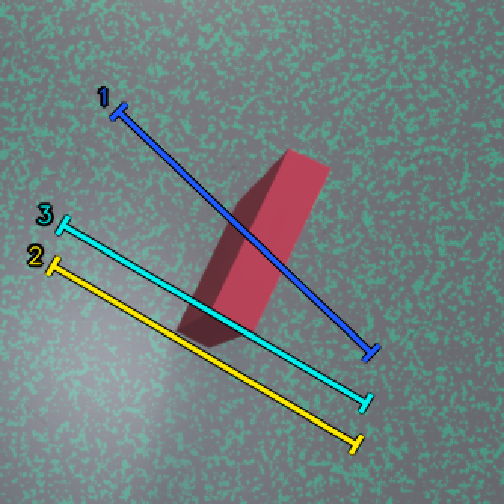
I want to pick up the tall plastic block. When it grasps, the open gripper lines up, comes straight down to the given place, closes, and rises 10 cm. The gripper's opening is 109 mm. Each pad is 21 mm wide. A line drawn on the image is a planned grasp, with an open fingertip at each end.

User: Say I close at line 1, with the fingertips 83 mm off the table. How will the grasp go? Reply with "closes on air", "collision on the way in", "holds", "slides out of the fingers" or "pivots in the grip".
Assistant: holds
